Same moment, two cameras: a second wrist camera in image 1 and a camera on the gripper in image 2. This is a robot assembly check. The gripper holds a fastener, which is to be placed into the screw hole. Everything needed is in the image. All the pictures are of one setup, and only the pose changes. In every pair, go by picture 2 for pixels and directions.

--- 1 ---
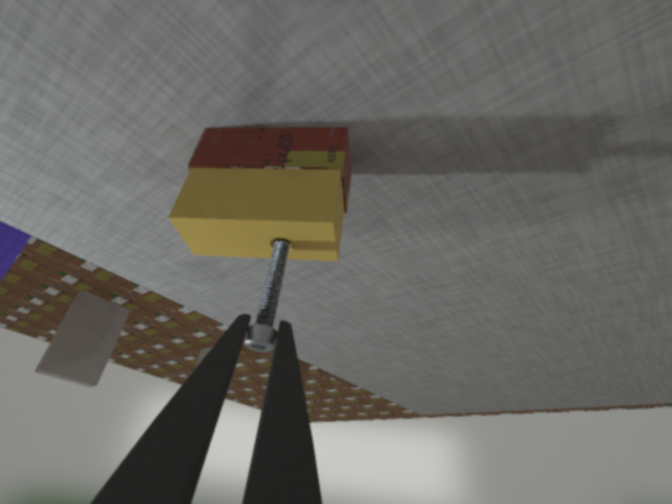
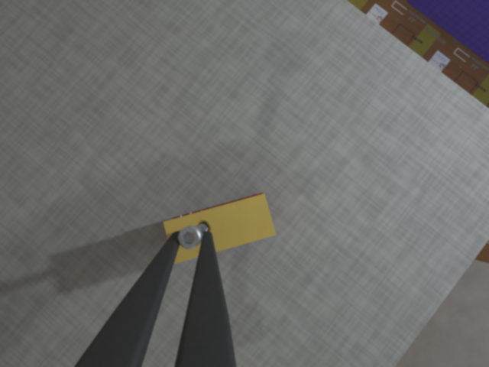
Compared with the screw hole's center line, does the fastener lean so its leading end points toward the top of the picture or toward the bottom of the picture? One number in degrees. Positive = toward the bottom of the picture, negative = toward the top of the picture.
0.2

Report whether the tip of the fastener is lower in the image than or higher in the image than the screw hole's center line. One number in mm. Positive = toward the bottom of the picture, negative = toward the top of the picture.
0.0
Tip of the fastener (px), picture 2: [202, 228]
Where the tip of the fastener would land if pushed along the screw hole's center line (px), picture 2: [202, 228]

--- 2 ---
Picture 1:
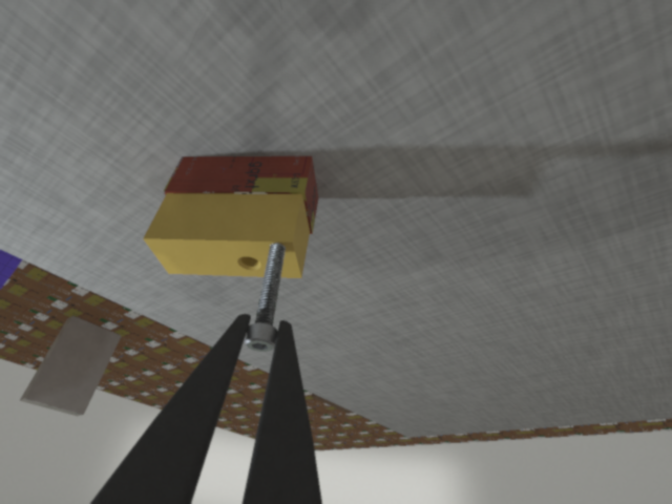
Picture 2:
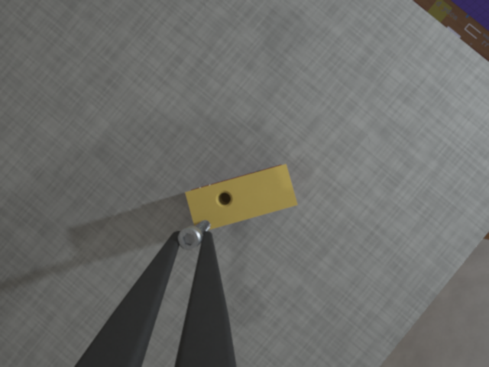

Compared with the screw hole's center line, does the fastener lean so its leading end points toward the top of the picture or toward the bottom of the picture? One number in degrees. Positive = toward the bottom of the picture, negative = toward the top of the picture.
0.0

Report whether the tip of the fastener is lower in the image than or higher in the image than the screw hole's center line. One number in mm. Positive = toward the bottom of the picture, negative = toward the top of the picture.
19.1
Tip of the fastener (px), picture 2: [205, 225]
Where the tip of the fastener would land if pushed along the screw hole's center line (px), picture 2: [205, 225]

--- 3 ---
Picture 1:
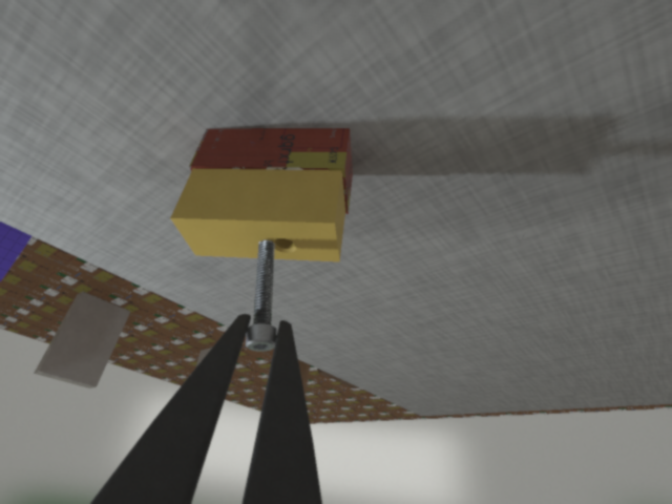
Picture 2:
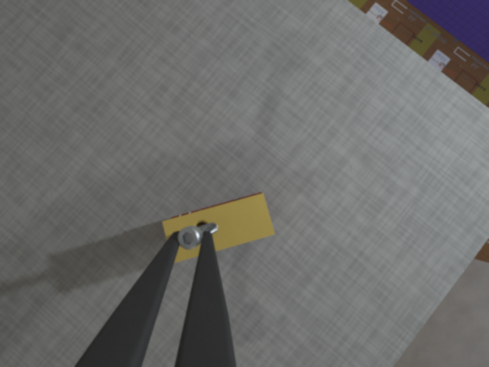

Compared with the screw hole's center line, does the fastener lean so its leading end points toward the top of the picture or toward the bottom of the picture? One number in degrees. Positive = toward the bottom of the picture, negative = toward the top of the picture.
-0.9

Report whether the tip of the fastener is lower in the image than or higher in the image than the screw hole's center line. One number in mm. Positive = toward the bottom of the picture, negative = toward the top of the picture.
-0.5
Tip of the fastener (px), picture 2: [212, 227]
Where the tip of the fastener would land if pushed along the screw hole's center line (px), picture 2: [212, 227]

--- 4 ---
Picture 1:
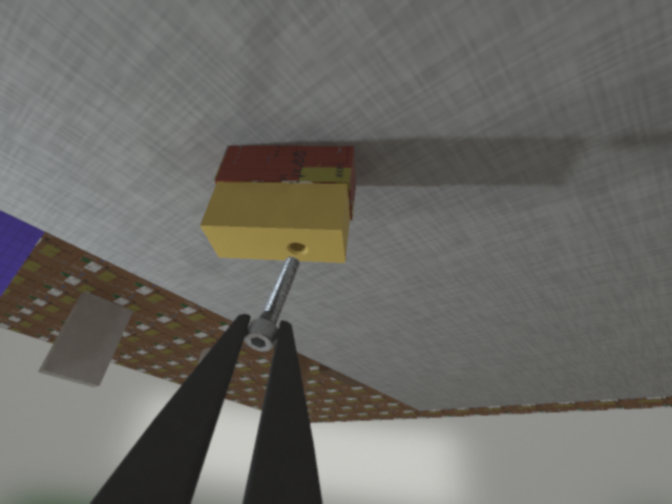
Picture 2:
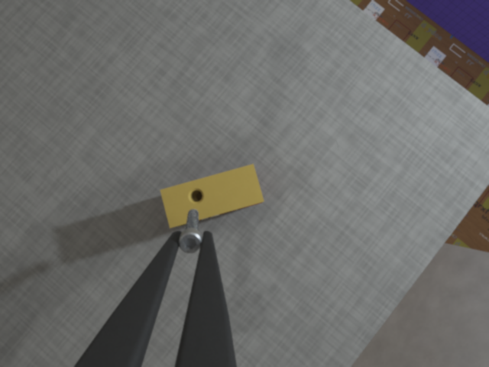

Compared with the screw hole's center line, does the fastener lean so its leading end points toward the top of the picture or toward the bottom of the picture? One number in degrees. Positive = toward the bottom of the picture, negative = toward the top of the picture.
-15.6

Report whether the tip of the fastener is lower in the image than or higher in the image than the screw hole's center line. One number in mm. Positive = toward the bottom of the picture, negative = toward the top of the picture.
13.1
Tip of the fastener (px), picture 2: [193, 213]
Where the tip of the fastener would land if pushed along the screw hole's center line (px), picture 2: [197, 212]

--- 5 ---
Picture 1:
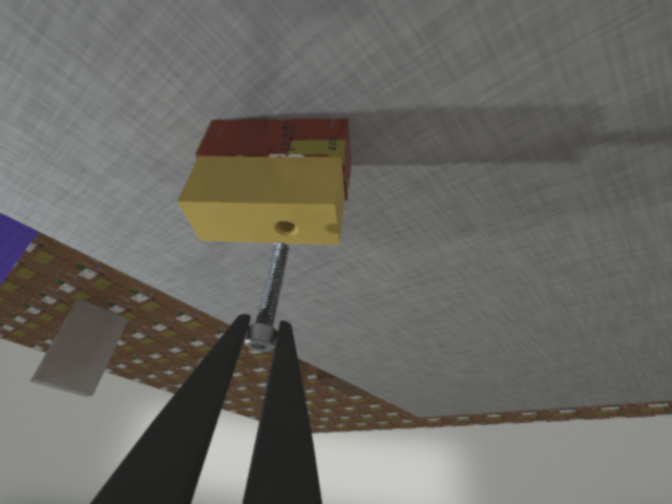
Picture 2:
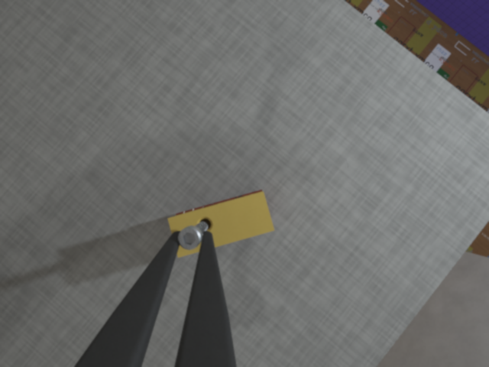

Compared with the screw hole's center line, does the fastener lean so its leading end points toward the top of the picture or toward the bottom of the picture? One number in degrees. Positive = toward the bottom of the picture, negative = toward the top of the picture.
-0.1

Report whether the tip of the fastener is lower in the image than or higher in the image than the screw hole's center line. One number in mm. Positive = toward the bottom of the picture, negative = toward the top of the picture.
0.4
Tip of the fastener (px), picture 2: [202, 227]
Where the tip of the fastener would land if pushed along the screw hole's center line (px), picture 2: [204, 225]

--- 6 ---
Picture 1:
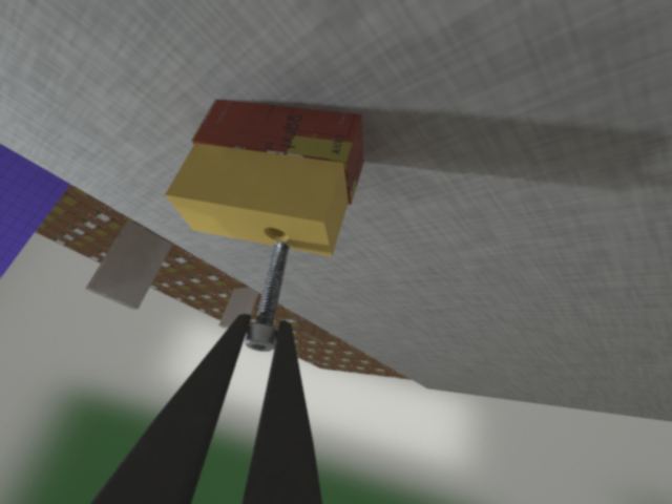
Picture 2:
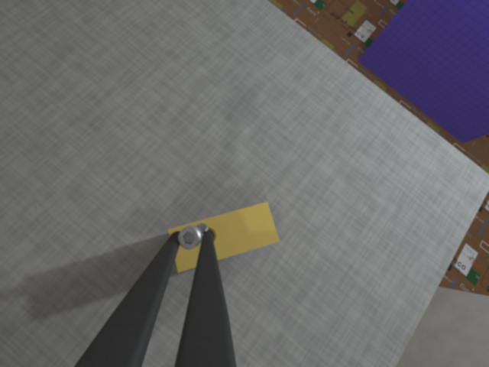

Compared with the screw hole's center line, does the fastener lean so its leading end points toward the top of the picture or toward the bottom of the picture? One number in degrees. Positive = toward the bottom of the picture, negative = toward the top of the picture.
-8.5

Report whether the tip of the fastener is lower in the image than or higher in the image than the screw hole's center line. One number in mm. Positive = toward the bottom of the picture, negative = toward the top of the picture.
-5.3
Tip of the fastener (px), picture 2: [202, 228]
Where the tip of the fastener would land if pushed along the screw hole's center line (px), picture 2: [202, 228]
